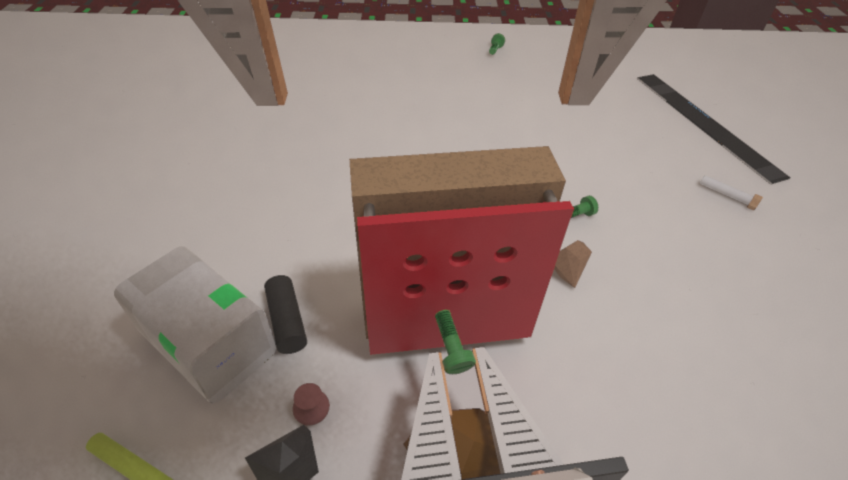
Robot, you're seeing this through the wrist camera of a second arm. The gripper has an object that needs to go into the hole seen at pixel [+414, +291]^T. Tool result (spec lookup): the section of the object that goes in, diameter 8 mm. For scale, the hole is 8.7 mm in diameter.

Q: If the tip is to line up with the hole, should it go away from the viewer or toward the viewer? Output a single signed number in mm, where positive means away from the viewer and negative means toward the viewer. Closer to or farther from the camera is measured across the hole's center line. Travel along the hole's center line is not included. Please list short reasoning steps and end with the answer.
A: Tip at [442, 313], hole at [414, 291]
Gap along the axis ≈ 10.2 mm
Pushed straight in, it lands at [438, 296]
Its miss has a component of 10.1 px away from the viewer
Scale that way ≈ 1.19 px/mm
Offset = 10.1 / 1.19 = 8.5 mm
Answer: -8.5
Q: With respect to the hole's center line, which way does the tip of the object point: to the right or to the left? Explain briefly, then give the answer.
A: Tip at [442, 313]
20 mm back along its center line: [454, 350]
If it were straight, that would be at [449, 349]
The difference has a component of 5.6 px to the right
At about 2.14 px/mm, that's 5.6 / 2.14 = 2.6 mm
Its rear end leans asin(2.6 / 20) = 7° that way, so its tip points to the left
Answer: Left
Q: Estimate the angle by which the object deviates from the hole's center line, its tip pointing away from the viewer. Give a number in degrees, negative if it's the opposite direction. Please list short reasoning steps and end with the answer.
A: If it were straight, the object would be seen about 56° from end-on
It's seen about 64° from end-on
Its rear end leans 64 - 56 = 8° away from the viewer, so its tip points toward the viewer
Answer: -8
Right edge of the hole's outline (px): [423, 289]
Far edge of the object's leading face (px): [442, 317]
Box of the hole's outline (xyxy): [406, 285, 423, 296]
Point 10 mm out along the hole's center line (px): [417, 307]
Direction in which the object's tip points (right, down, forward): [-0.28, -0.78, 0.56]
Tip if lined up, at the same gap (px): [417, 308]
